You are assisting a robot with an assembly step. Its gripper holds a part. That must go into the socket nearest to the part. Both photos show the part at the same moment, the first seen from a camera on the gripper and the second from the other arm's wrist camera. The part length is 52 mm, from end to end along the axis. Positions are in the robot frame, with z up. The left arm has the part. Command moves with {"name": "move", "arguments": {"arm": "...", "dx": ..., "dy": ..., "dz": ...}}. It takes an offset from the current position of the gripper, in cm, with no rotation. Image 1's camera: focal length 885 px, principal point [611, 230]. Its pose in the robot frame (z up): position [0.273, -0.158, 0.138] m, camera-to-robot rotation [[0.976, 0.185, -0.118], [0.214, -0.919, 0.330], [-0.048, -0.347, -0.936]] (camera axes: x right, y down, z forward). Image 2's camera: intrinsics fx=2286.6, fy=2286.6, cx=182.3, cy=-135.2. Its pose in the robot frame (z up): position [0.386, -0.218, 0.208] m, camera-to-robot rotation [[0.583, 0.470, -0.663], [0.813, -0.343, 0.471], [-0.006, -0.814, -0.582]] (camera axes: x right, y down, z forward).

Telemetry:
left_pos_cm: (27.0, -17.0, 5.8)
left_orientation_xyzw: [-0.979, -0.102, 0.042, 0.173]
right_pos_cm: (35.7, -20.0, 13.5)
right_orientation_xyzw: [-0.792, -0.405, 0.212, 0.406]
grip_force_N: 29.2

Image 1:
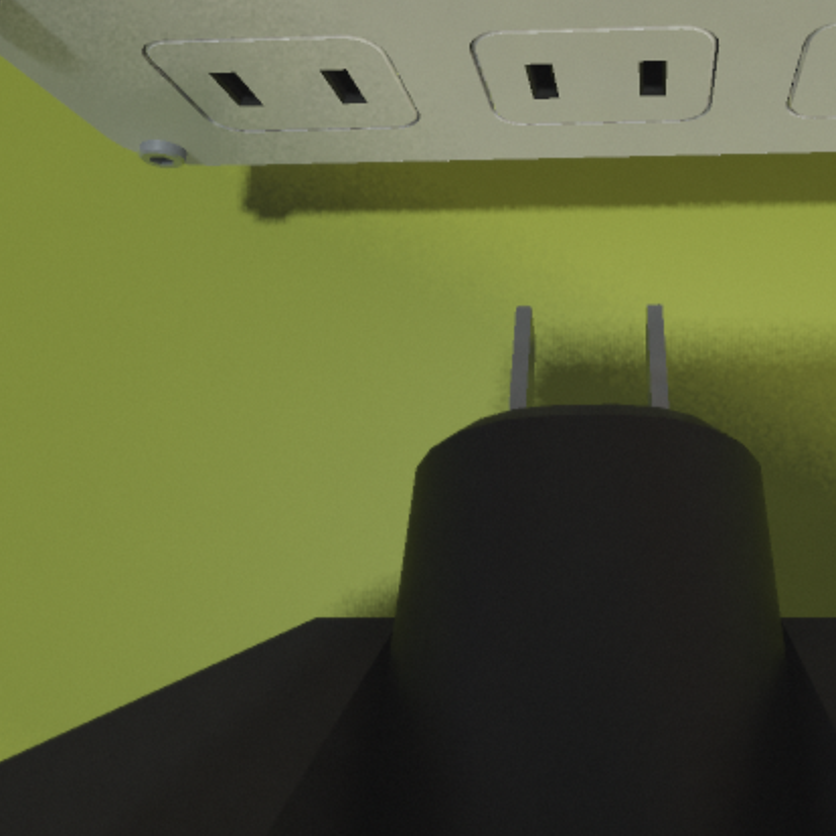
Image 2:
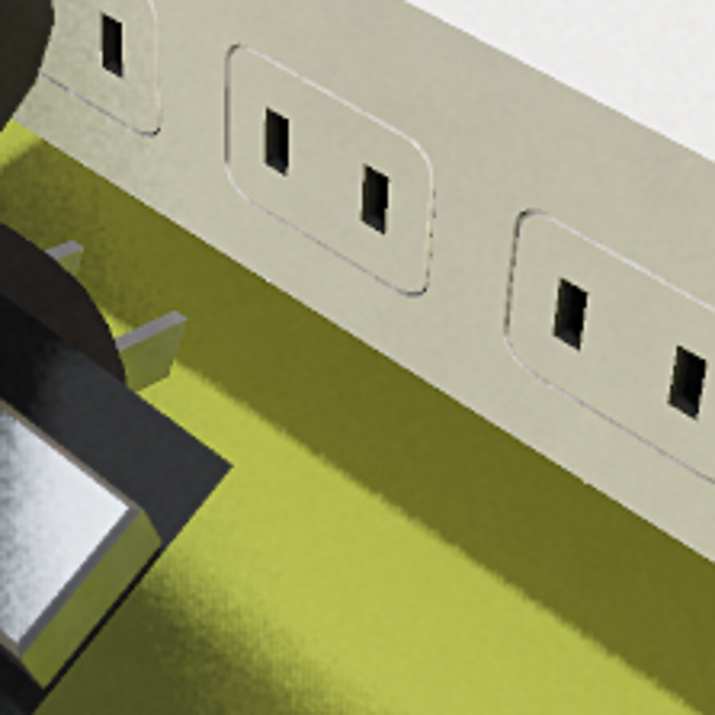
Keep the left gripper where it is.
{"name": "move", "arguments": {"arm": "left", "dx": 0.0, "dy": 0.0, "dz": 0.0}}
